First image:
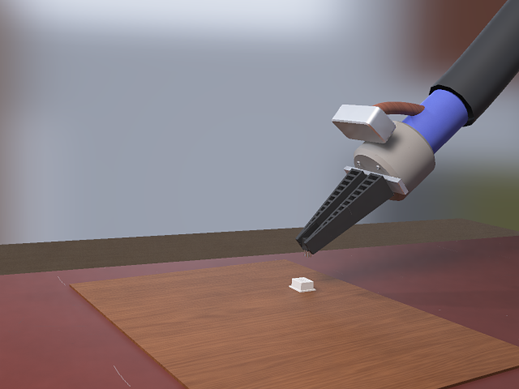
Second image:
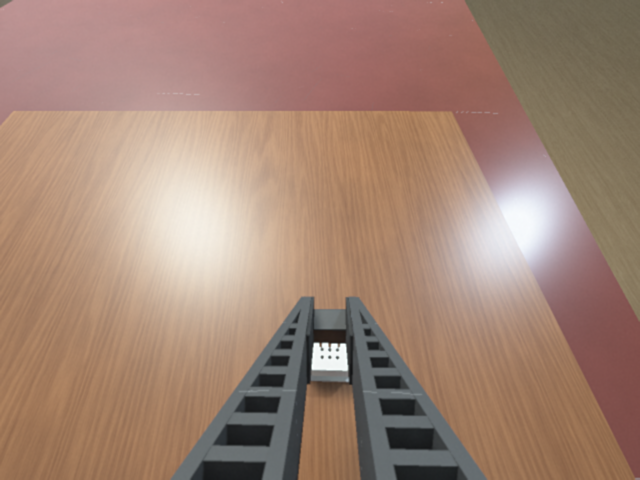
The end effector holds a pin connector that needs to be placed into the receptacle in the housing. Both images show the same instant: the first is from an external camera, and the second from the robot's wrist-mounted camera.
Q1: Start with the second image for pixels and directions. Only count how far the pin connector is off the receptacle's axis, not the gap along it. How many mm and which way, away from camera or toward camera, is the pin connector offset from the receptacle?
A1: 4 mm toward the camera.

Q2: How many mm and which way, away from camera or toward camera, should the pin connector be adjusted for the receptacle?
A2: 4 mm away from the camera.

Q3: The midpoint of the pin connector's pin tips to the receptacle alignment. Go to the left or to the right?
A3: Right

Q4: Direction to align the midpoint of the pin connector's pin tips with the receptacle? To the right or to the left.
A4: Right

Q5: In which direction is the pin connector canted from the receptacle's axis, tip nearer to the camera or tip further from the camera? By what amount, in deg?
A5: 1.4° nearer
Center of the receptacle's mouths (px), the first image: [302, 279]
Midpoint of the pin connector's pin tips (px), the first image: [307, 256]
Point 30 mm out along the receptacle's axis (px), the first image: [303, 252]
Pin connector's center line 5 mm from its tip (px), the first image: [307, 251]
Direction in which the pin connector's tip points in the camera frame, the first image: [-0.03, 0.98, 0.19]
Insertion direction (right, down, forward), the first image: [-0.03, 0.99, 0.13]
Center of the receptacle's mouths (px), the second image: [329, 353]
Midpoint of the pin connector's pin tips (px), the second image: [329, 341]
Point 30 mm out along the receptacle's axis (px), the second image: [334, 327]
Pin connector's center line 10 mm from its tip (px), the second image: [329, 330]
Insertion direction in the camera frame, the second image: [-0.03, 0.61, 0.79]
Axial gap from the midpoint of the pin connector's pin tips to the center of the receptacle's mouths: 25 mm
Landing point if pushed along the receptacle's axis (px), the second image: [326, 362]
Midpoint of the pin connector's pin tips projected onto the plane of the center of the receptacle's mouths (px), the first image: [306, 279]
